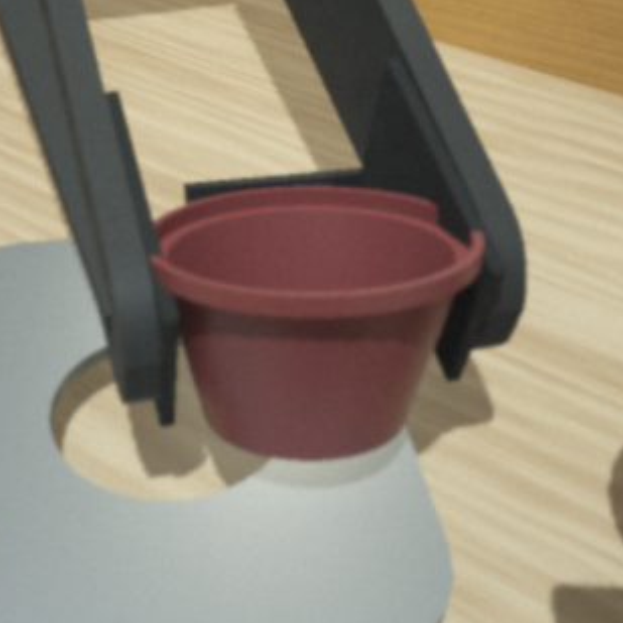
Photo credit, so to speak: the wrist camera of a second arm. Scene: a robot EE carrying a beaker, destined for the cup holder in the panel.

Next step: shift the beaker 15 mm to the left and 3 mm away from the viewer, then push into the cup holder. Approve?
No. Tilt the beaker's back end 2 deg to the right and 16 deg toward the viewer, pivoting on its leading end. Then make that move, and slide it straight in.
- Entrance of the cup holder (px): (168, 409)
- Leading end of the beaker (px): (304, 410)
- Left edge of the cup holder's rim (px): (50, 405)
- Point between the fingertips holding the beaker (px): (325, 354)
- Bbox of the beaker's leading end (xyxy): [204, 366, 406, 461]
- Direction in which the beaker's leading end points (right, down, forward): [0.04, 0.88, 0.48]
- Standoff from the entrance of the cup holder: 3 mm
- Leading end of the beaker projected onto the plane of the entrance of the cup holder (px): (302, 431)
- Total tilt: 17 deg
